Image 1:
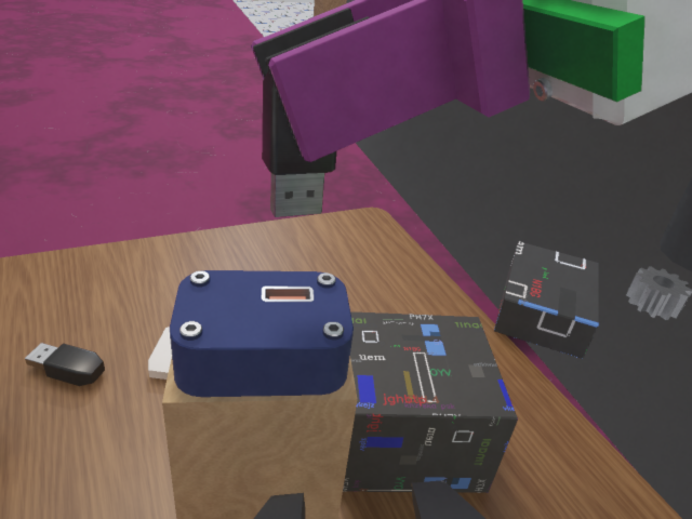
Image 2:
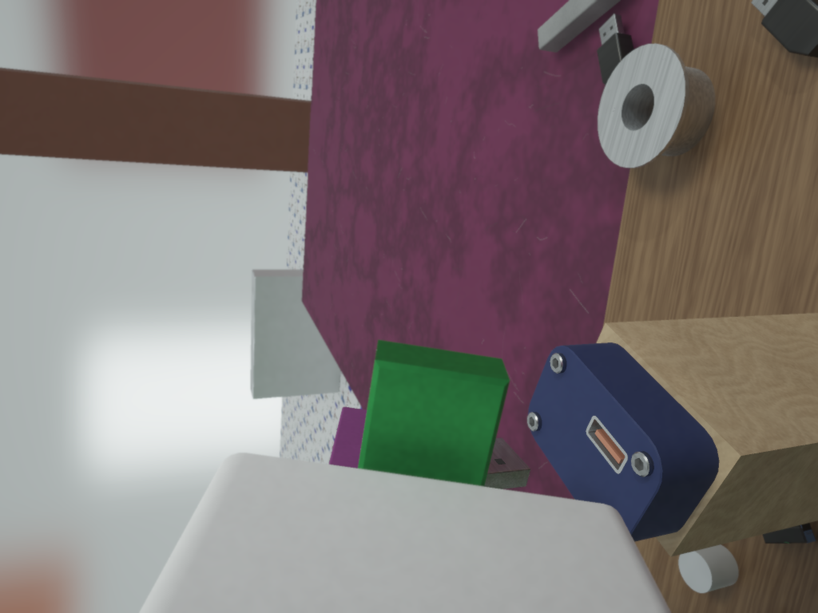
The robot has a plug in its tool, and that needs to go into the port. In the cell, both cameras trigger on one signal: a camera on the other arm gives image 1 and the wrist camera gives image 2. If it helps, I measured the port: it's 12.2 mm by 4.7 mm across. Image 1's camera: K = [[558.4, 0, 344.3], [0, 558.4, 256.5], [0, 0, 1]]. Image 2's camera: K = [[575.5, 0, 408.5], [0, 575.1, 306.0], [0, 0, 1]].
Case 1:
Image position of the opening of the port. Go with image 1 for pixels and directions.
(287, 294)
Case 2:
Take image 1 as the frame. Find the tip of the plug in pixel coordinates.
(296, 211)
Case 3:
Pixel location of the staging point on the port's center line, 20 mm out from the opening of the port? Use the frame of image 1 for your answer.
(290, 231)
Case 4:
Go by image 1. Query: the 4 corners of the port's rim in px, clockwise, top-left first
(264, 288), (309, 288), (310, 299), (264, 299)
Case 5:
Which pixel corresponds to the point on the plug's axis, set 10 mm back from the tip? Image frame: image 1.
(297, 173)
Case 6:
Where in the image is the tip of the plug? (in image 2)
(514, 461)
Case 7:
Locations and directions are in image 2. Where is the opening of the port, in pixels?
(606, 443)
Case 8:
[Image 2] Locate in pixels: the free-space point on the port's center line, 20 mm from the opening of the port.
(533, 454)
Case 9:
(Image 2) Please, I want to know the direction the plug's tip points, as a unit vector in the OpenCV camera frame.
[0.92, 0.02, 0.40]
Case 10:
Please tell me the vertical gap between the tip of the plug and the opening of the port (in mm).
25.6
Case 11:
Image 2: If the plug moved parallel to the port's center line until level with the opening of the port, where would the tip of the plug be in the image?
(608, 447)
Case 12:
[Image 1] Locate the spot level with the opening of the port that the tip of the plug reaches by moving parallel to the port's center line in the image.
(291, 294)
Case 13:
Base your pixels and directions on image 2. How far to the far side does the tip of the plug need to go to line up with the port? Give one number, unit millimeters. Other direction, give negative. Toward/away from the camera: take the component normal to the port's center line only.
+0.6
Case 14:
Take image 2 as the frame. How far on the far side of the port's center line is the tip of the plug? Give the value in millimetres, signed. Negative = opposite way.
-0.6
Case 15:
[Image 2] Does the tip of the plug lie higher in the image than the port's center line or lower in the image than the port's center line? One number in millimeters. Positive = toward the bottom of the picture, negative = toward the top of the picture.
+0.8
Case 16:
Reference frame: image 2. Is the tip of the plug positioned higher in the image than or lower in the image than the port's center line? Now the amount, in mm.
0.8 mm lower
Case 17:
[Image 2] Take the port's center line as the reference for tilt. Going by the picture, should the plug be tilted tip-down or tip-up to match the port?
tip-up
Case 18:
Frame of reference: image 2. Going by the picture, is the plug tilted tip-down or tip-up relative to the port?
tip-down
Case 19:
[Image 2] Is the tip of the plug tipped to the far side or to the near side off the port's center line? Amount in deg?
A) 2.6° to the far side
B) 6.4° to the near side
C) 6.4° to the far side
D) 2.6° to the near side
A
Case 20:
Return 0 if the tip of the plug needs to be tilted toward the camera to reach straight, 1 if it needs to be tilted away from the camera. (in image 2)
0
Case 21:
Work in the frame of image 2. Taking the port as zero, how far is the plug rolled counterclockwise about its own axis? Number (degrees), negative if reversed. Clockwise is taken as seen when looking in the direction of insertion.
+13.0
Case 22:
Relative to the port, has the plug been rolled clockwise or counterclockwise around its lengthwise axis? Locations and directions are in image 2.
Counterclockwise
